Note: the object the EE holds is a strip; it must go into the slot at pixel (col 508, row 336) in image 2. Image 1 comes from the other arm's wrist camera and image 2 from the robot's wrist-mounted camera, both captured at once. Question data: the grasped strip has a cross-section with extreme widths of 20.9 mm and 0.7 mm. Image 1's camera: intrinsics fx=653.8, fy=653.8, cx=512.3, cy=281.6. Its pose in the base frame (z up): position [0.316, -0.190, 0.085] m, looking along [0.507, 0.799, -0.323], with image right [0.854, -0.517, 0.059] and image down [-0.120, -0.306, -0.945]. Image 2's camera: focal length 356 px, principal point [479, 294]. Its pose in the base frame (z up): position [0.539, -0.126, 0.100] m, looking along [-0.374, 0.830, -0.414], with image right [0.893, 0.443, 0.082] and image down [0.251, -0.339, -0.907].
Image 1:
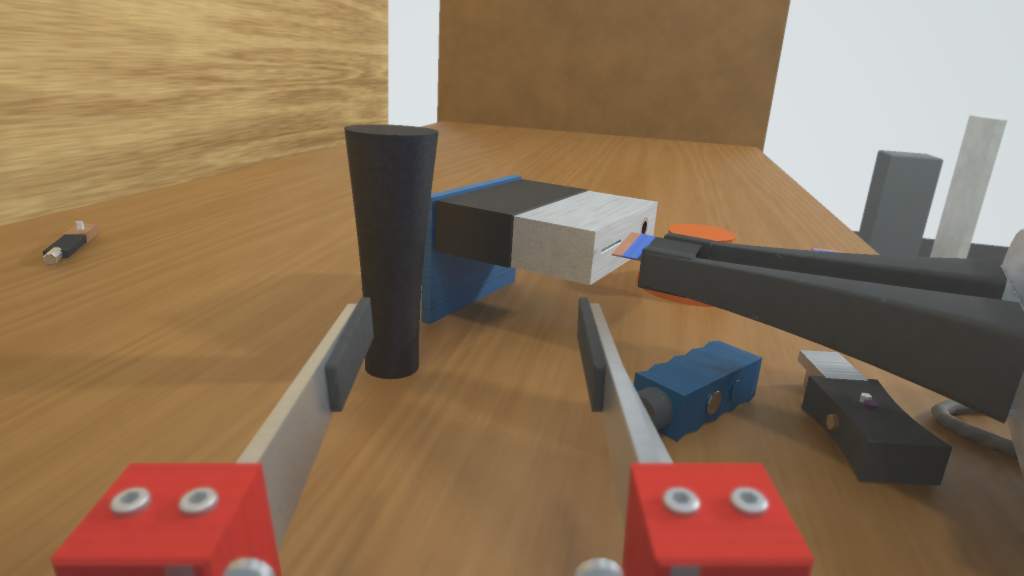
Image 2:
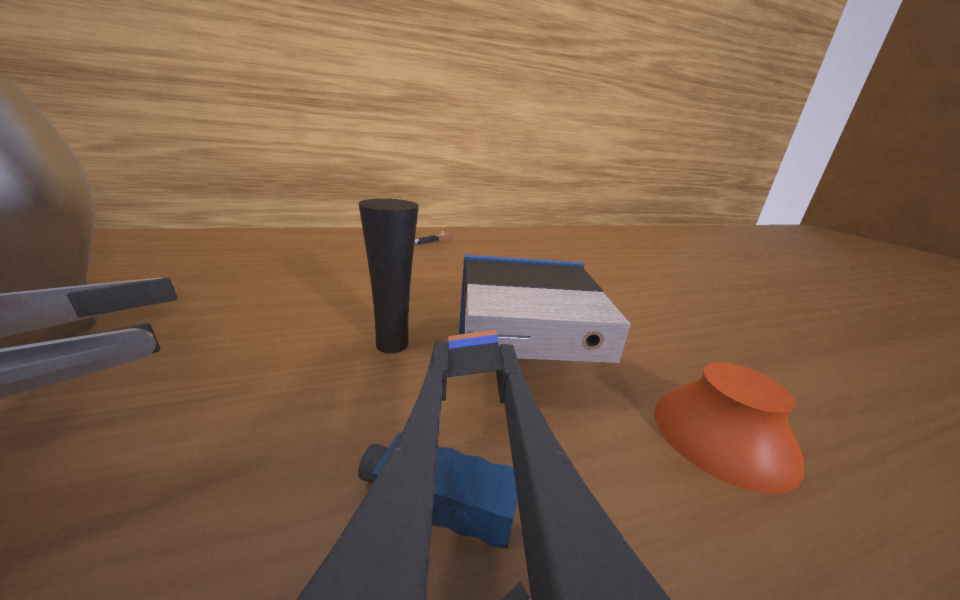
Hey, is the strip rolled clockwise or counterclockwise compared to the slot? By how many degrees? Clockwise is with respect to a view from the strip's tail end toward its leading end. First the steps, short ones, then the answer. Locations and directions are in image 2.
Across its leading end, its midline runs from [449, 336] to [495, 330]
Matched to the slot, that would run from [448, 332] to [495, 334]
So it's rolled about 12° counterclockwise
=> counterclockwise, 12 degrees
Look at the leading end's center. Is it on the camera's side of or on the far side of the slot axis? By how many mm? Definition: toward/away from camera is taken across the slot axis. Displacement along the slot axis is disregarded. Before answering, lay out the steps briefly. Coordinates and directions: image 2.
Image 2: leading end at [472, 333], slot at [508, 336]
Image 1: leading end at [621, 243], slot at [611, 246]
Let g be the gap along the axis, d the offset away from image 2's camera, and s the offset to the right in image 2
s ≈ -15.8 mm
In image 2 it looks -4.4 mm out along the axis: 0.53 g + 0.84 d + 0.07 s = -4.4
In image 1 it looks 3.7 mm out along the axis: 0.94 g + 0.16 d + 0.29 s = 3.7
Solving: g = 10.6 mm, d = -10.6 mm
=> camera's side, 10.6 mm
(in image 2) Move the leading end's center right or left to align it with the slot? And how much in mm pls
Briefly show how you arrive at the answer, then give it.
Leading end at [472, 333], slot at [508, 336]
Gap along the axis ≈ 10.6 mm
Pushed straight in, it lands at [471, 321]
Its miss has a component of 33.8 px left
Scale that way ≈ 2.13 px/mm
Offset = 33.8 / 2.13 = 15.9 mm
=> right, 15.9 mm
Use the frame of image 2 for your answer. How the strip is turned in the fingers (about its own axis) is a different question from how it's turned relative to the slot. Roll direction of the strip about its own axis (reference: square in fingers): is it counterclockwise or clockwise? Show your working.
Across its leading end, its midline runs from [449, 336] to [495, 330]
Square in the fingers, that would run from [448, 332] to [495, 334]
So it's rolled about 12° counterclockwise
=> counterclockwise
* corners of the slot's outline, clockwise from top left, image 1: [601, 250], [620, 239], [620, 242], [601, 253]
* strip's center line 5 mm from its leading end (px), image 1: [634, 245]
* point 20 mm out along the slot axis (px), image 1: [657, 255]
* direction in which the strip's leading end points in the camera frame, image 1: [-0.87, -0.21, 0.46]
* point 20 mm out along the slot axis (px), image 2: [513, 361]
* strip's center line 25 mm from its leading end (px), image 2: [474, 367]
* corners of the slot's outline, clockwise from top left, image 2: [485, 334], [530, 336], [530, 338], [485, 336]
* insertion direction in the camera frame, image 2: [-0.04, -0.42, 0.91]
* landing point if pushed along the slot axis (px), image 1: [596, 238]
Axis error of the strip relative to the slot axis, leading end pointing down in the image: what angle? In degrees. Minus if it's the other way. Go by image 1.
0
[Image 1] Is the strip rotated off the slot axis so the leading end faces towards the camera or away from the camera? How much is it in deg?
0 degrees
